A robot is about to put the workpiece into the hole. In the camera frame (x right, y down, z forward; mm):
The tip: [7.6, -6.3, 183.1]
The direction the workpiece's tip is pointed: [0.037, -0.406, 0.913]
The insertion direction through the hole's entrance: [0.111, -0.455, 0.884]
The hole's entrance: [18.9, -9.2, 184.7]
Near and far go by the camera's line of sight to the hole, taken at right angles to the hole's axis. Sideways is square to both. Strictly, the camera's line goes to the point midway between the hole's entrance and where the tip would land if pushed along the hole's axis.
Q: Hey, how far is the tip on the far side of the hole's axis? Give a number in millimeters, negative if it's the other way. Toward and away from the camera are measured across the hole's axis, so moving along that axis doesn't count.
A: +2.6
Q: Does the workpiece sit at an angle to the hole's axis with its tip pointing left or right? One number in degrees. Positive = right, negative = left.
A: -4.0
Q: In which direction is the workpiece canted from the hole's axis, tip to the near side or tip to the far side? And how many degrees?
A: 3.6° to the far side
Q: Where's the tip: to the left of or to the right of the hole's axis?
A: left
